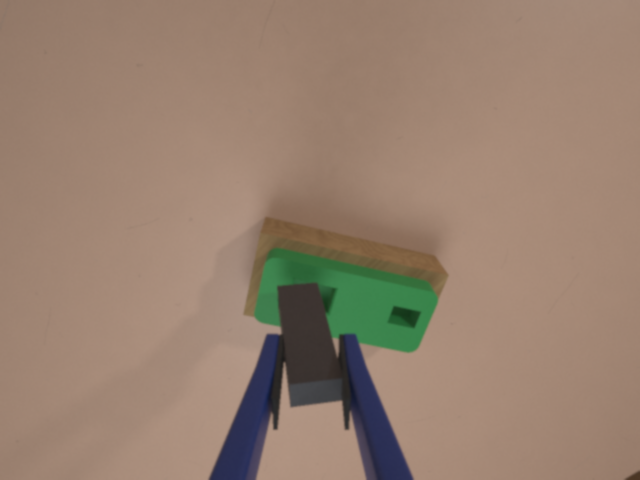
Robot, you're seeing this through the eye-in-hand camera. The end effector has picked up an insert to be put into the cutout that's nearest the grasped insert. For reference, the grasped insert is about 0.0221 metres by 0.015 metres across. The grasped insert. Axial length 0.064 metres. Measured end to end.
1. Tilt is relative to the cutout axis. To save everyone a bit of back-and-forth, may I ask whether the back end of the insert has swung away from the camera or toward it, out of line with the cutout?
Away
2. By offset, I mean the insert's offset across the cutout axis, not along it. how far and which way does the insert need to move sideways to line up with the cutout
8 mm right
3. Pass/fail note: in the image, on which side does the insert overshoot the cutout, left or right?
Left
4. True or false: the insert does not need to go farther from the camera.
False
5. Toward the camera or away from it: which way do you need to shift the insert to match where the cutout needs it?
Away
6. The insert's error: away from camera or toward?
Toward the camera.
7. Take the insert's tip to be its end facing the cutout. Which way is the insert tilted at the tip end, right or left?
Left
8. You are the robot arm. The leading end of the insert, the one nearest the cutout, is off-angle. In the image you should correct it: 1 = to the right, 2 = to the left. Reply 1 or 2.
1
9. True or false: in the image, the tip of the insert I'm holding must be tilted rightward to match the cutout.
True
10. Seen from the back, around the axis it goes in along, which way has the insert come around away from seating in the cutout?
Counterclockwise
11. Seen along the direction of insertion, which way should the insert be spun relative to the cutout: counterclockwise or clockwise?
It should be spun clockwise.
